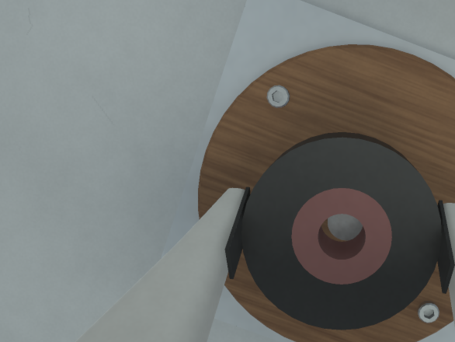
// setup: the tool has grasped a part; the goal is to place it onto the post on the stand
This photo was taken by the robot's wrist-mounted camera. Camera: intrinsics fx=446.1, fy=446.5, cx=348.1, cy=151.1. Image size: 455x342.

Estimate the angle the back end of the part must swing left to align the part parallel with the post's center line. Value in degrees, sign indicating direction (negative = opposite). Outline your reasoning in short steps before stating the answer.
Leading end at (342, 221)
10 mm back along its center line: (341, 235)
If it were straight, that would be at (341, 234)
The difference has a component of 0.8 px right
At about 4.6 px/mm, that's 0.8 / 4.6 = 0.2 mm
Its back end leans asin(0.2 / 10) = 1° that way, so its leading end points left
Answer: 1
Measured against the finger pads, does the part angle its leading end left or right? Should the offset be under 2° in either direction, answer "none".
none
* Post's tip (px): (346, 222)
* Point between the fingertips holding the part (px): (343, 207)
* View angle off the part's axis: 18°
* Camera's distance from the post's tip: 11.0 cm
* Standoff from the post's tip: 2.0 mm
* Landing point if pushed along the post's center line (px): (342, 218)
